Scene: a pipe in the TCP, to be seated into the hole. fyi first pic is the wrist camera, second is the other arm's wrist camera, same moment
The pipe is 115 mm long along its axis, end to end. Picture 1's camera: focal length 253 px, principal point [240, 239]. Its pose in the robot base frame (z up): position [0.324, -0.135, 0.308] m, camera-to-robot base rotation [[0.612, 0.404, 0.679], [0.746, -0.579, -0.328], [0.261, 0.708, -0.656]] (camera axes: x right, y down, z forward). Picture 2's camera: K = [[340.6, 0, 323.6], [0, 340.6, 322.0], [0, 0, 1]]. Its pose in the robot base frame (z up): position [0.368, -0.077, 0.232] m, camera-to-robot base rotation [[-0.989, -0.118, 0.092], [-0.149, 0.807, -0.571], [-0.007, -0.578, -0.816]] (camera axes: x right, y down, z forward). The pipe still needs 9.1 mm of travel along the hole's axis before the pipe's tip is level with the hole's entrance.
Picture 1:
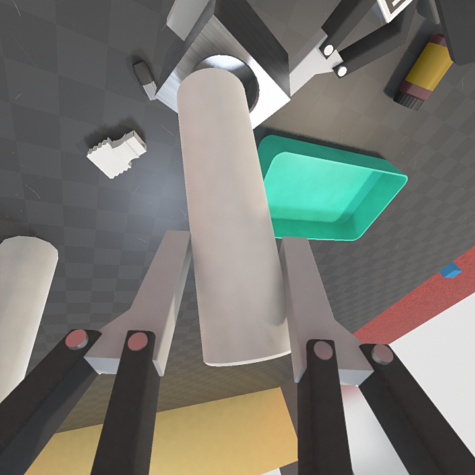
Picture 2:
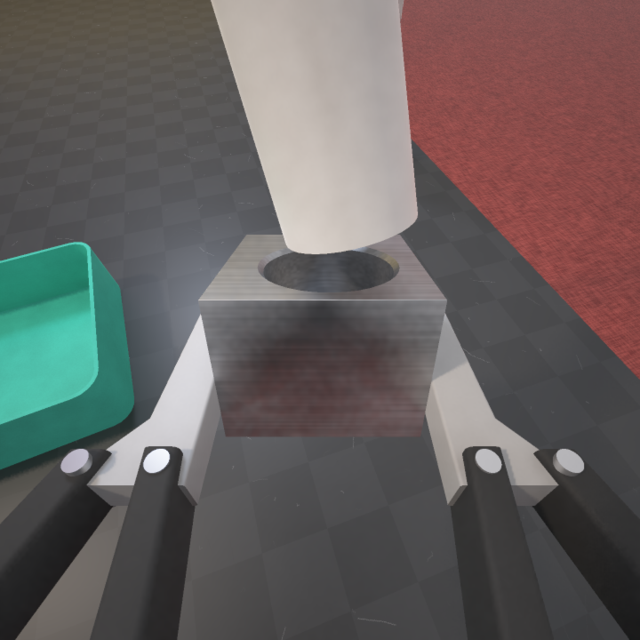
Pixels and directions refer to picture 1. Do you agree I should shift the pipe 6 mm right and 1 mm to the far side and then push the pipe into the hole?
No. Swing the pipe's tail end 13° left and 5° to the near side, pivoting on its leading end. Then make that move, and slide it straight in.
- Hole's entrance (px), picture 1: [224, 92]
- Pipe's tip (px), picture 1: [211, 100]
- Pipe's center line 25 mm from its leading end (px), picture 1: [218, 143]
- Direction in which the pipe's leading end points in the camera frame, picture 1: [-0.15, -0.94, 0.29]
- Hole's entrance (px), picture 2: [328, 263]
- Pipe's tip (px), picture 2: [349, 226]
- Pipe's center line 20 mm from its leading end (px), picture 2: [332, 138]
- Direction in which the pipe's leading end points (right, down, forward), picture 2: [0.23, 0.82, 0.52]
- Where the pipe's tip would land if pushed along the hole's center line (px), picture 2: [348, 260]
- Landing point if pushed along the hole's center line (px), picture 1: [213, 88]
